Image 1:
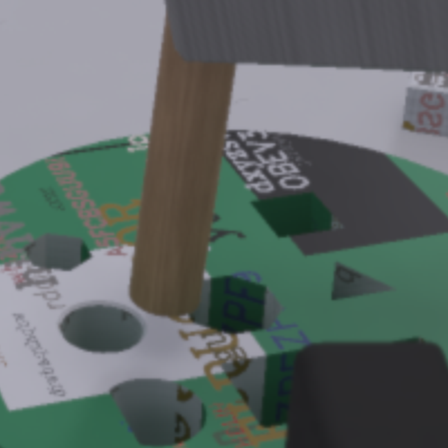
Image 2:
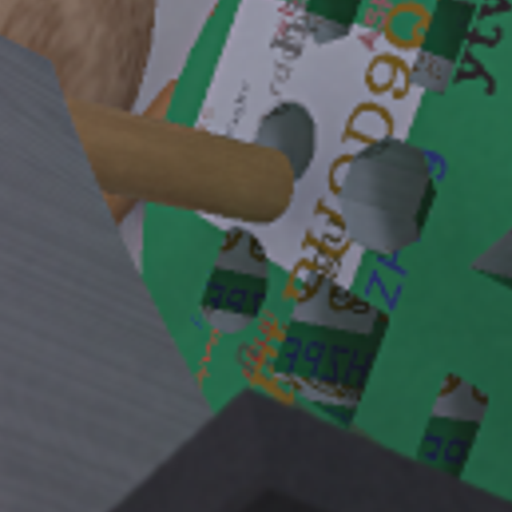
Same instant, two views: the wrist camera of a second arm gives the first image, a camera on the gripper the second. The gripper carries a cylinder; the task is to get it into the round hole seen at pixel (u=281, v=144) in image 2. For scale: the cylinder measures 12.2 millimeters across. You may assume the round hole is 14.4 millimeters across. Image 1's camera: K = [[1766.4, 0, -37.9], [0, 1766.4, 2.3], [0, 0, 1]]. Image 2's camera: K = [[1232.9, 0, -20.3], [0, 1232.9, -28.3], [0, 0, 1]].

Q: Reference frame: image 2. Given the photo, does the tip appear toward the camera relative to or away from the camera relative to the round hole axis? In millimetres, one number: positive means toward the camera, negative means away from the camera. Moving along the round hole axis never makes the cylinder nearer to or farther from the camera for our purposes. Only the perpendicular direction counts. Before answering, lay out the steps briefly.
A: Image 2: tip at (264, 185), round hole at (281, 144)
Image 1: tip at (164, 296), round hole at (101, 326)
Let g be the gap along the axis, d the offset away from image 2's camera, and s the offset downward in image 2
s ≈ 7.2 mm
In image 2 it looks 0.8 mm out along the axis: 0.73 g + 0.68 d - 0.02 s = 0.8
In image 1 it looks 5.6 mm out along the axis: 0.81 g - 0.29 d - 0.51 s = 5.6
Solving: g = 8.6 mm, d = -7.9 mm
Final answer: 7.9
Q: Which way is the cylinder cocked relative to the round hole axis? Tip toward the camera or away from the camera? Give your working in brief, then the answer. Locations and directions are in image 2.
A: If it were straight, the cylinder would be seen about 47° from end-on
It's seen about 43° from end-on
Its rear end leans 47 - 43 = 4° toward the camera, so its tip points away from the camera
Final answer: Away
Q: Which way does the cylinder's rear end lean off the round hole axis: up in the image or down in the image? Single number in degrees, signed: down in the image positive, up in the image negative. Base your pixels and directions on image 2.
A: 1
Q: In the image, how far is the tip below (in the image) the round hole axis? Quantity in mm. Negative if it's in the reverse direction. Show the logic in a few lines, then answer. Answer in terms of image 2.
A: Tip at (264, 185), round hole at (281, 144)
Gap along the axis ≈ 8.5 mm
Pushed straight in, it lands at (303, 196)
Its miss has a component of 44.1 px down in the image
Scale that way ≈ 6.13 px/mm
Offset = 44.1 / 6.13 = 7.2 mm
Final answer: 7.2
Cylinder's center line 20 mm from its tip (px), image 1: (178, 195)
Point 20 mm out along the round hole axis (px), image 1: (105, 228)
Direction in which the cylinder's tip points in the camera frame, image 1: [-0.07, 0.90, 0.42]
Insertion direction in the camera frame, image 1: [0.00, 0.90, 0.43]
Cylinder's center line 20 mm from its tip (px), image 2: (171, 164)
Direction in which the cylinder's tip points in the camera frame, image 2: [0.81, 0.25, 0.53]
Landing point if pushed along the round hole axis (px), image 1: (161, 337)
